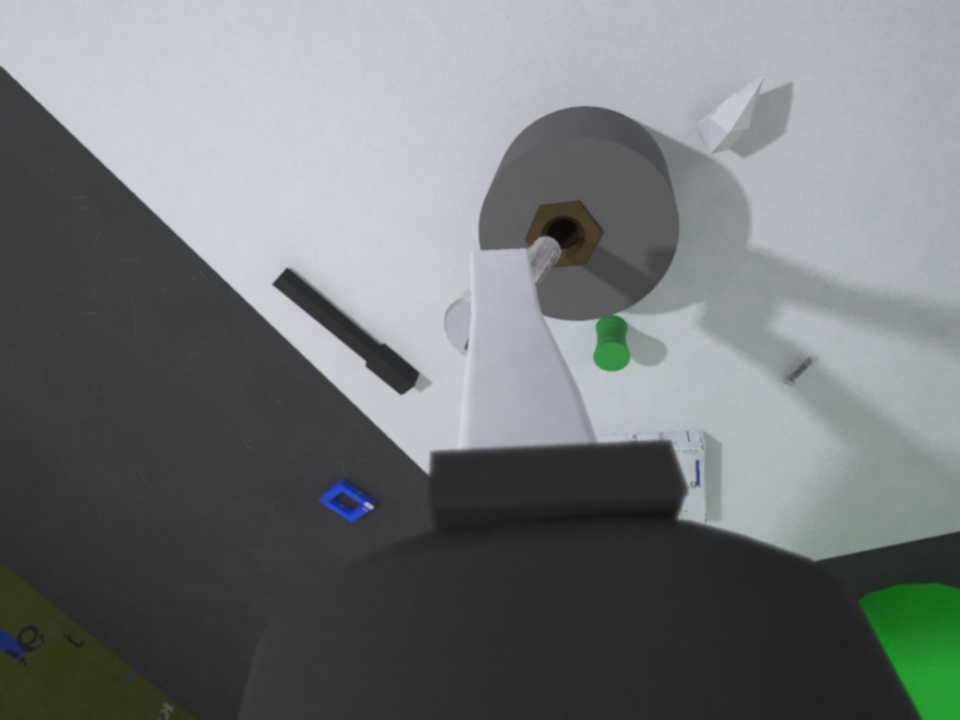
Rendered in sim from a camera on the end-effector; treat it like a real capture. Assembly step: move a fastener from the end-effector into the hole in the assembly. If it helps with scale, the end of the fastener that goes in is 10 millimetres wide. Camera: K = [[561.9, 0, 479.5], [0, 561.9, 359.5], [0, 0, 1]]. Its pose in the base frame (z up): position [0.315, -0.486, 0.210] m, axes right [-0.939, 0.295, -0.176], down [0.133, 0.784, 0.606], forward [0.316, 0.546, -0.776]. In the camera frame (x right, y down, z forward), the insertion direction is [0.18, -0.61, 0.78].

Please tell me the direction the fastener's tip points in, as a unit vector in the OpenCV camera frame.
[0.40, -0.51, 0.76]
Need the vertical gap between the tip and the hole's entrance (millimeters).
11.9 mm
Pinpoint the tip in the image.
(546, 250)
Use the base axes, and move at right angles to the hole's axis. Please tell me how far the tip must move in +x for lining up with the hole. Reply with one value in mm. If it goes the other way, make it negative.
-4.3
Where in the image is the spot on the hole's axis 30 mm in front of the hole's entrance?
(557, 279)
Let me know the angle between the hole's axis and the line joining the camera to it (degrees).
25 deg
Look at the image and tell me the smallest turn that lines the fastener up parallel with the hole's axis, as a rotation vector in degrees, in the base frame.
[-8, -12, 0]
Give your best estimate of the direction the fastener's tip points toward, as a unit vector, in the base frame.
[-0.20, 0.14, -0.97]
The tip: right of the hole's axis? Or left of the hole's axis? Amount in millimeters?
left, 4.6 mm
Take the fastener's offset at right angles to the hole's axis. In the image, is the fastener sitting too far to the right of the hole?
No
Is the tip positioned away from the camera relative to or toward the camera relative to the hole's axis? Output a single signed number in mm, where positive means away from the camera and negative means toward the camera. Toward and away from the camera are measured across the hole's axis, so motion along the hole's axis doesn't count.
-0.1
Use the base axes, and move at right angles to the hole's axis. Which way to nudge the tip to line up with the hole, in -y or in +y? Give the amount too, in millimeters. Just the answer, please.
+y, 1.8 mm
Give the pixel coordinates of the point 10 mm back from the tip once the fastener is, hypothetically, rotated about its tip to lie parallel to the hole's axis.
(544, 264)
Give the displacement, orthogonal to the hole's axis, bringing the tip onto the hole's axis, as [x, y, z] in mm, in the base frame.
[-4.3, 1.8, 0.0]
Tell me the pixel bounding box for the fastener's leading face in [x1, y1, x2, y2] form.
[533, 236, 560, 263]
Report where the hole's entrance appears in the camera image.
(563, 236)
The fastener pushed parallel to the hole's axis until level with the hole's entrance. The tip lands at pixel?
(549, 234)
